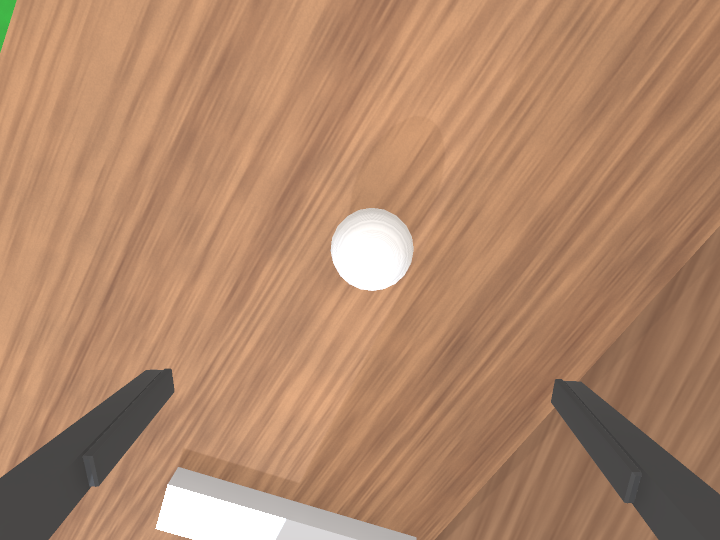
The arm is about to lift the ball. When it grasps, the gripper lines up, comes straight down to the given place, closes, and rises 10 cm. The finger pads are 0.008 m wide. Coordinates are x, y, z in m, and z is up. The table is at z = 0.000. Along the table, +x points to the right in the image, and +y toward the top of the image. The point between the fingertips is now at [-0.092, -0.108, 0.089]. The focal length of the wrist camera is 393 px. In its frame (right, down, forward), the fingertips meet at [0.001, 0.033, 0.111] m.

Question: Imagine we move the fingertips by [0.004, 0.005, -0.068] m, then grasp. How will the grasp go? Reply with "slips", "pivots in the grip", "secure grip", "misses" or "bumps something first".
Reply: slips

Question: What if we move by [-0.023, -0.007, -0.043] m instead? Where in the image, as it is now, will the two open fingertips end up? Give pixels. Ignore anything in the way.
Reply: [169, 335] and [440, 342]

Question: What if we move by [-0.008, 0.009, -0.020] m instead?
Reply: [175, 320] and [502, 329]

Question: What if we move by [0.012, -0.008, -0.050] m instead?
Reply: [262, 329] and [523, 336]

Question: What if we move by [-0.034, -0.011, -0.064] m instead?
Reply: [168, 322] and [406, 328]

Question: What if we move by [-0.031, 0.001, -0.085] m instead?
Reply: [192, 281] and [409, 287]

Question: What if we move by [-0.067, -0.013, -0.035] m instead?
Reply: [46, 358] and [326, 365]
